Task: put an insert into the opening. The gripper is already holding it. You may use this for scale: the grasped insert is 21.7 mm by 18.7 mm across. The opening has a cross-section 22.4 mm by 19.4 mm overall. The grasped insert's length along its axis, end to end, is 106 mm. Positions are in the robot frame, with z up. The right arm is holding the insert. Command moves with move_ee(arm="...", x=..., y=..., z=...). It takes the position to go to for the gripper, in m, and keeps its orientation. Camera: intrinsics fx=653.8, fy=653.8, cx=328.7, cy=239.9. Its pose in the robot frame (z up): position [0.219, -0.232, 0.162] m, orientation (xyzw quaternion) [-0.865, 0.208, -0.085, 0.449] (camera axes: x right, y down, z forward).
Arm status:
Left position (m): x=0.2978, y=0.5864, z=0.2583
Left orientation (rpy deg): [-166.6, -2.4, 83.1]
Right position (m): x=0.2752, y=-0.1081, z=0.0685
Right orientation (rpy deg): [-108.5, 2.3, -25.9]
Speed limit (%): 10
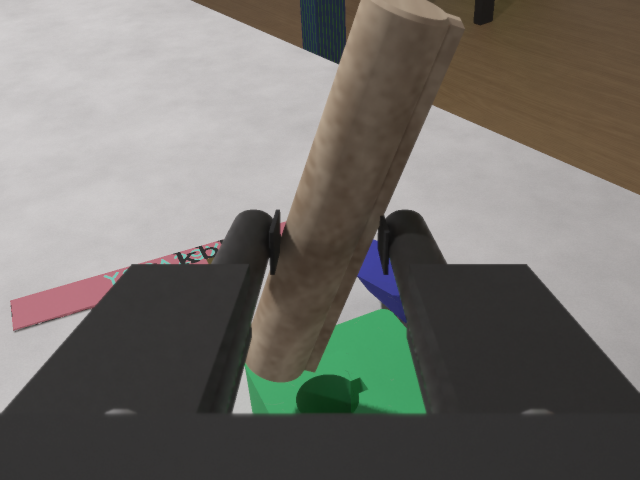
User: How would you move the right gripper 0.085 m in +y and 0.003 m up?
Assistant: move_ee(arm="right", x=0.2752, y=-0.0231, z=0.0715)
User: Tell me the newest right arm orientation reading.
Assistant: [-108.5, 2.3, -25.9]
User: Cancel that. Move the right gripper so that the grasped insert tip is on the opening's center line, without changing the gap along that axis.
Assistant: move_ee(arm="right", x=0.2889, y=-0.1140, z=0.0685)
